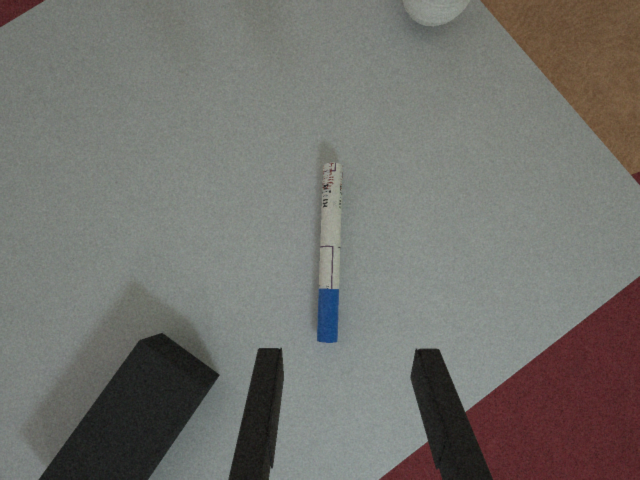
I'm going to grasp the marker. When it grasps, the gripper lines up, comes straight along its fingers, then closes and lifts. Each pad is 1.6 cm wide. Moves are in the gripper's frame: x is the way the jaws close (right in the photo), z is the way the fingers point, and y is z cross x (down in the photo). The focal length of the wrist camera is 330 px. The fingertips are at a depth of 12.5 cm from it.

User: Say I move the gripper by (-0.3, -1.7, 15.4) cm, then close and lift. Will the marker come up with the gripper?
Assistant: No
